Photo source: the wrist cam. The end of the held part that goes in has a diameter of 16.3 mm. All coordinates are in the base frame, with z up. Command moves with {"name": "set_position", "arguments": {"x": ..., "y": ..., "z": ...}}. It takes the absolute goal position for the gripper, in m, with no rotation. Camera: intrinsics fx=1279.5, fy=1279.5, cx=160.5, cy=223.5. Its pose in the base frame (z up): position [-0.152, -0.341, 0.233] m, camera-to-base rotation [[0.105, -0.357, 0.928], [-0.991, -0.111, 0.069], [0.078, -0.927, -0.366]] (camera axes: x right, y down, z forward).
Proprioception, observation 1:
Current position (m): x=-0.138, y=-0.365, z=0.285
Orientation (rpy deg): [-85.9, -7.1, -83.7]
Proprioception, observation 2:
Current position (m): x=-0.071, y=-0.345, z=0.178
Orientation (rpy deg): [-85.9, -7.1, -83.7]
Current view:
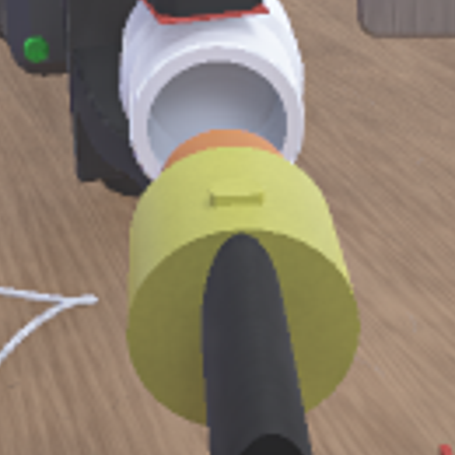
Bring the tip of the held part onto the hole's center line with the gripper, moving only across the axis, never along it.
{"name": "set_position", "arguments": {"x": -0.071, "y": -0.344, "z": 0.181}}

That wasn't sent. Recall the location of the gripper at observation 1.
x=-0.138, y=-0.365, z=0.285
